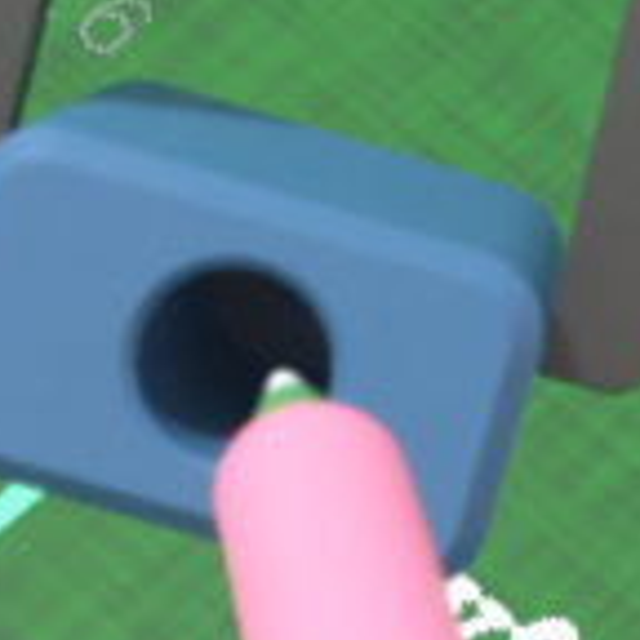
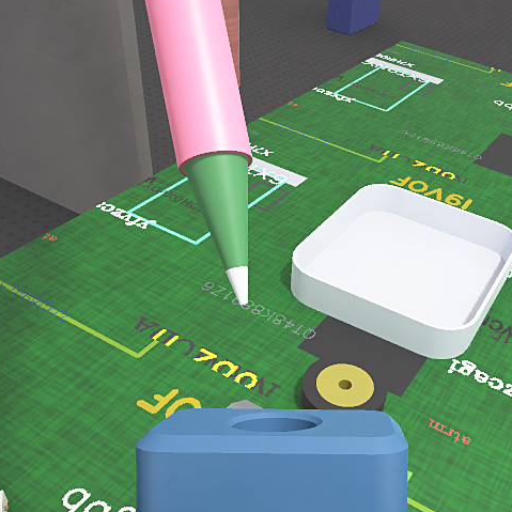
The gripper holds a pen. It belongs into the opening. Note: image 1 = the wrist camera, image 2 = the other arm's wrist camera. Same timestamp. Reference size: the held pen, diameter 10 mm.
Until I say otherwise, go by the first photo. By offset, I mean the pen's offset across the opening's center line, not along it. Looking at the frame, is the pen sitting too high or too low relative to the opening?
Too high
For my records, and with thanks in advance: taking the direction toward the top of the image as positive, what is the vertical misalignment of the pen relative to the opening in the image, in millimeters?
+1.4 mm
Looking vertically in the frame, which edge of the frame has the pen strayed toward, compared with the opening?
The top edge
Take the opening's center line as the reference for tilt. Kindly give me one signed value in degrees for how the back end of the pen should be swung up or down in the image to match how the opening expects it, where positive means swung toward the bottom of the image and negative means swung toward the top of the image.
-10°
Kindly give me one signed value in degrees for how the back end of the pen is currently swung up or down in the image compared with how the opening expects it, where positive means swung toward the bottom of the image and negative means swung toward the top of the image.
+10°
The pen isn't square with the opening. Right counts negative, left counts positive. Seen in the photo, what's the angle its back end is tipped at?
-10°
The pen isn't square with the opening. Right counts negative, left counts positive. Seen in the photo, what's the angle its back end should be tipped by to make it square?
10°
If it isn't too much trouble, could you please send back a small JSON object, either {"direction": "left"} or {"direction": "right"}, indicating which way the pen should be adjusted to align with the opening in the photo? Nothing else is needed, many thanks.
{"direction": "left"}
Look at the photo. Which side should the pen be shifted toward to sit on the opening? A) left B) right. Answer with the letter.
A
